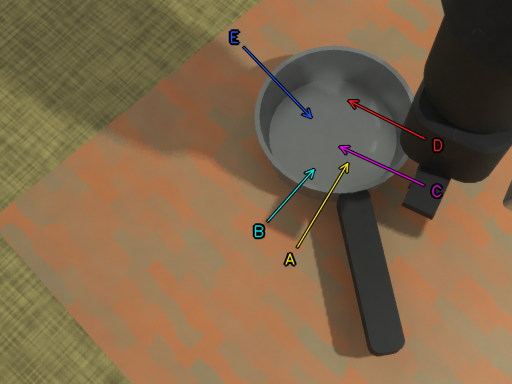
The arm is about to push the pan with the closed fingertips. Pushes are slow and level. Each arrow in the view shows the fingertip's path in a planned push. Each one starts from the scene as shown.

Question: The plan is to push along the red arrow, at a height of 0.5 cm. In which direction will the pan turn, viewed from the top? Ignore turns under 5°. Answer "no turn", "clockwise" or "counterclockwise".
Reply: counterclockwise

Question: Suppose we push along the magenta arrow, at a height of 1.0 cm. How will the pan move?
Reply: It slides along with almost no turn.

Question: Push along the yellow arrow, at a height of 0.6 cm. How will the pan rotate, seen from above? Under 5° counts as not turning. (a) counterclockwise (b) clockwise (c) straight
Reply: a
